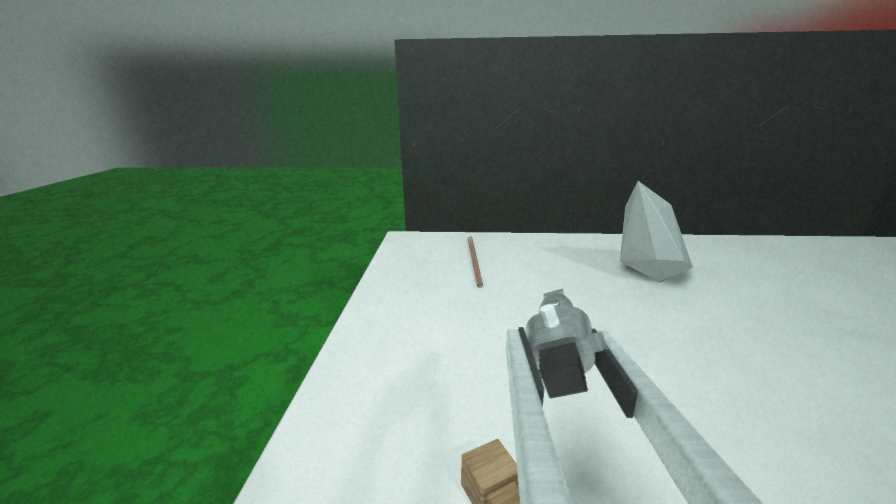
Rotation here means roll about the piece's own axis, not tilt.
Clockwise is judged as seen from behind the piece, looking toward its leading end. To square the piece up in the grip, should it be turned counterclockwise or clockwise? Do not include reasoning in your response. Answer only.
Clockwise
